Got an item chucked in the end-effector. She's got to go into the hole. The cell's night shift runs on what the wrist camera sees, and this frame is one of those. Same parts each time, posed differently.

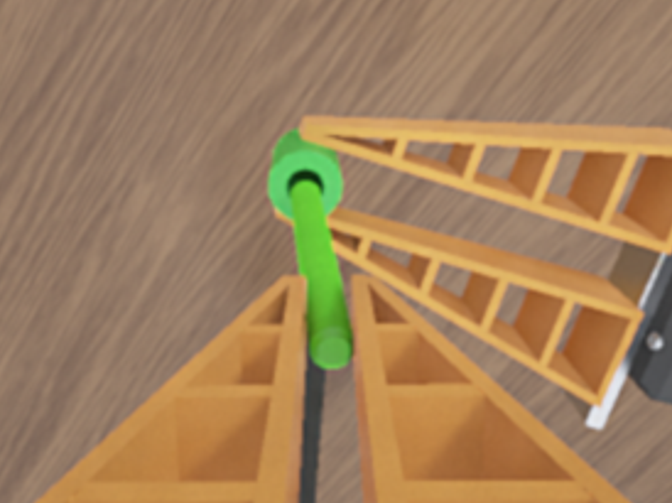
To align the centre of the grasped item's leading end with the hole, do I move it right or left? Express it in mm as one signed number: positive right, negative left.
0
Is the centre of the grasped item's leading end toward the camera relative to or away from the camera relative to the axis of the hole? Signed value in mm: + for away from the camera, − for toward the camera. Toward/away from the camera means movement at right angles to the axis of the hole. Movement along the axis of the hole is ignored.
+1
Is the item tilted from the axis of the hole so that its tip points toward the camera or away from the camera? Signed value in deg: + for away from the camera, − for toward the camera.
-4

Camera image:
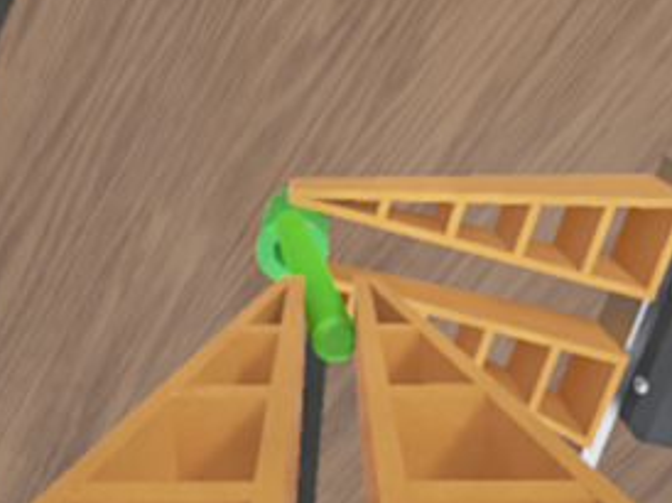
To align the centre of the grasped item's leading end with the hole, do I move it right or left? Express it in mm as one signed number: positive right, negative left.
+2
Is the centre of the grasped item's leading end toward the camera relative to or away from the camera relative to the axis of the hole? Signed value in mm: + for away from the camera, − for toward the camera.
-12
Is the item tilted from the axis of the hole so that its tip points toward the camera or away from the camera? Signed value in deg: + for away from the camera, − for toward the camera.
+4

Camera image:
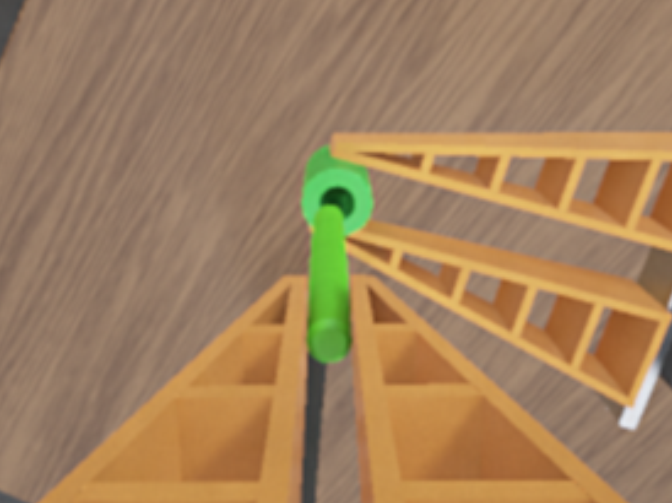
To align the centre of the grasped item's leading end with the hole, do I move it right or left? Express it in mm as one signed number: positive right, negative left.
+3
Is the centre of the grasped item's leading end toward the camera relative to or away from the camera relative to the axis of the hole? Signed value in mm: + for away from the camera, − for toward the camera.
+1
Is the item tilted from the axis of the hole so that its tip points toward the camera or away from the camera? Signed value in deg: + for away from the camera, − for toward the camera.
+2
